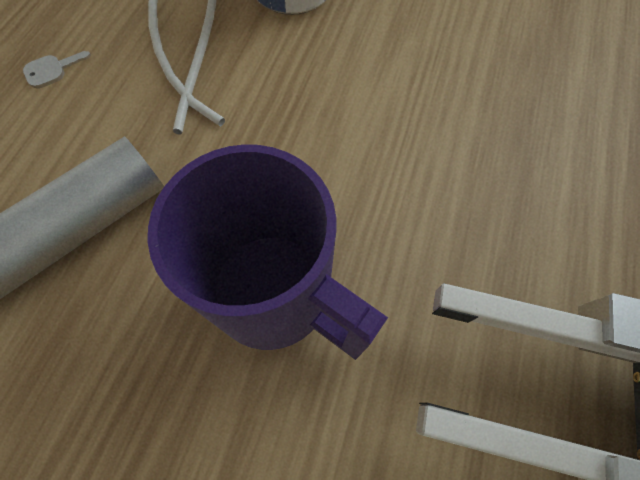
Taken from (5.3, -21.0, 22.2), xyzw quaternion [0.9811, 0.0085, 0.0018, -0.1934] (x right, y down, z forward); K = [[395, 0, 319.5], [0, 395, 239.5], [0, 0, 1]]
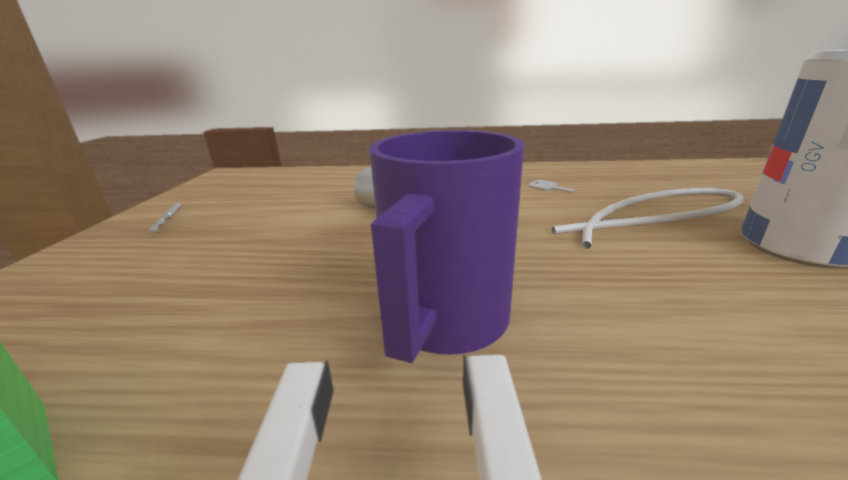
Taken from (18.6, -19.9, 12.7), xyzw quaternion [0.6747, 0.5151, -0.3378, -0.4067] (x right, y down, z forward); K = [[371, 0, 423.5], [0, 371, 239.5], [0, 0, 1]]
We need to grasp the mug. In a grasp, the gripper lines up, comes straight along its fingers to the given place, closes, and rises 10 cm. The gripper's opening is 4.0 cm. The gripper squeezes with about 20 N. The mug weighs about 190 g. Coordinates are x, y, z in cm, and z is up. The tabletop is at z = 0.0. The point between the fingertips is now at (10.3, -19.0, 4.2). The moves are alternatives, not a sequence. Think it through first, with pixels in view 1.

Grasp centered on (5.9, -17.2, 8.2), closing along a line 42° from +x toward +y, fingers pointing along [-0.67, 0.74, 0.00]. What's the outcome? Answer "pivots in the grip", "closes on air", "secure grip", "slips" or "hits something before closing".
Open fingertips: (292, 327) and (373, 257)
Their height above the table: 8.2 cm
Way in: clear.
The fingers overlap it by 2.2 cm from their tips.
Width at the pads: 1.5 cm
Once gripped, the pads press on it head-on.
Weight: about 190 g
Center of mass: (271, 274)
The pads can hold that.
Answer: secure grip

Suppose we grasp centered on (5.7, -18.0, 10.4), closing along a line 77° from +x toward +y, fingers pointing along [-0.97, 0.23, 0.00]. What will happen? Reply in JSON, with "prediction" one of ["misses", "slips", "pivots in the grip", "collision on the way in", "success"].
Open fingertips: (313, 360) and (343, 235)
Their height above the table: 10.4 cm
Way in: clear.
Between the pads: nothing. They close 1.8 cm to the side of it.
Answer: {"prediction": "misses"}

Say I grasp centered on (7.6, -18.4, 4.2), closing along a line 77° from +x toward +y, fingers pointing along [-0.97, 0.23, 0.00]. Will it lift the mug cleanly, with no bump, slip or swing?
Open fingertips: (358, 385) and (375, 297)
Their height above the table: 4.2 cm
Way in: clear.
The fingers overlap it by 0.3 cm from their tips.
They only catch its edge, so the first finger pushes it aside.
Answer: No
